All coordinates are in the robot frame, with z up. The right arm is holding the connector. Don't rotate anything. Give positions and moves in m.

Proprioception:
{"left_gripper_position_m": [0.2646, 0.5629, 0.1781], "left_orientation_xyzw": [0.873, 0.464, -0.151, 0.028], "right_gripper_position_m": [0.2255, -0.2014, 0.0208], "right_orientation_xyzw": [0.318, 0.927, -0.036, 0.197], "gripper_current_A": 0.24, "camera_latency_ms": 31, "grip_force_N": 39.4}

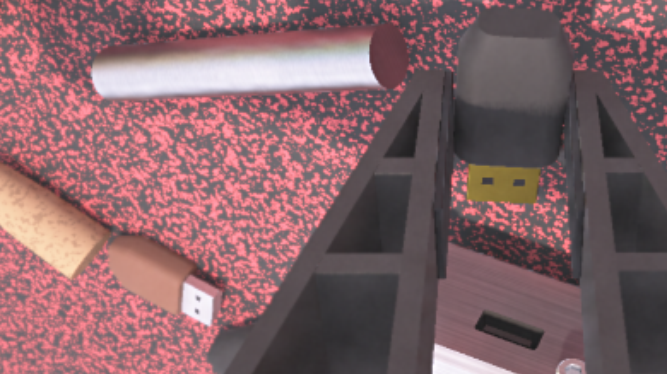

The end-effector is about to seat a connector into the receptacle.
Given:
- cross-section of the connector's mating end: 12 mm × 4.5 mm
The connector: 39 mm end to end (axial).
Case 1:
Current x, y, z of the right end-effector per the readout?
[0.2255, -0.2014, 0.0208]
